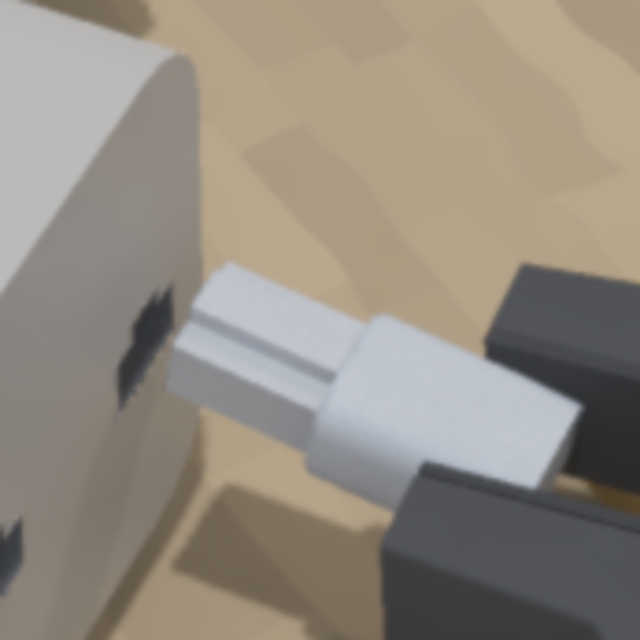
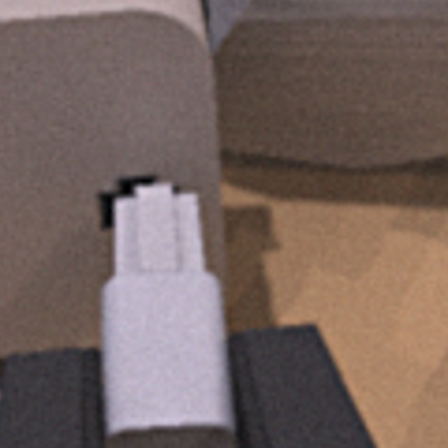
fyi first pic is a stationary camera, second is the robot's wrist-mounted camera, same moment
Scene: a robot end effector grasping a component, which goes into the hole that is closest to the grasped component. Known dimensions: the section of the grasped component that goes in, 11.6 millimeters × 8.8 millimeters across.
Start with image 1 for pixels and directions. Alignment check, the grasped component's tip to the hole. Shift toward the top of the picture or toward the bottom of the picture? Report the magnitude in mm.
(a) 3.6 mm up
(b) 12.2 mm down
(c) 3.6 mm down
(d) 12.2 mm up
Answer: c
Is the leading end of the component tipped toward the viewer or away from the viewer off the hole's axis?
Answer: toward
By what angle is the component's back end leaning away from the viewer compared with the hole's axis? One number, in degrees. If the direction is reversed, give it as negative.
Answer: 6.6
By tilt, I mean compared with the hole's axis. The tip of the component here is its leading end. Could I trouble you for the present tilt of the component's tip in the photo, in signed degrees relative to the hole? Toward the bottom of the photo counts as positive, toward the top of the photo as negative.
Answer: -5.8°
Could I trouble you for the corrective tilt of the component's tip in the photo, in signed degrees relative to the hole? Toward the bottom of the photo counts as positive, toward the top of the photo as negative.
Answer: +5.8°
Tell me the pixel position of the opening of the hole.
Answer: (145, 347)
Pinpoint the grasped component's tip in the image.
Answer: (194, 324)
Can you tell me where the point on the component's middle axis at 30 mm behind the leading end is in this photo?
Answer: (487, 458)
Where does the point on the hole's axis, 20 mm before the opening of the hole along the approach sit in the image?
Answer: (341, 415)
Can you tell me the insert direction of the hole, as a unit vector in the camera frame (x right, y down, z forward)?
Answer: [-0.91, -0.30, 0.29]
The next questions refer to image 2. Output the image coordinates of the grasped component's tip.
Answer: (156, 211)
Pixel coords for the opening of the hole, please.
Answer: (139, 209)
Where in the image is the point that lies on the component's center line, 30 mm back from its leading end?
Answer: (168, 406)
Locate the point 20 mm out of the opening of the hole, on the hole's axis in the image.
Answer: (142, 307)
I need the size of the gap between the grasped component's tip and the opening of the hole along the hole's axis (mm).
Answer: 3.9 mm
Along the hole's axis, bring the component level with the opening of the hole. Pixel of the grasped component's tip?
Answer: (155, 194)
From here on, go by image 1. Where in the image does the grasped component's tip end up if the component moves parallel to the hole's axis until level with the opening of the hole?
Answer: (157, 311)
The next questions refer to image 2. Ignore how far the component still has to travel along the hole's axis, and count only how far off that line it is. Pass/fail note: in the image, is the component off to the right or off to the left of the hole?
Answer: Off to the right
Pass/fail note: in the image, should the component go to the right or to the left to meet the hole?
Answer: To the left
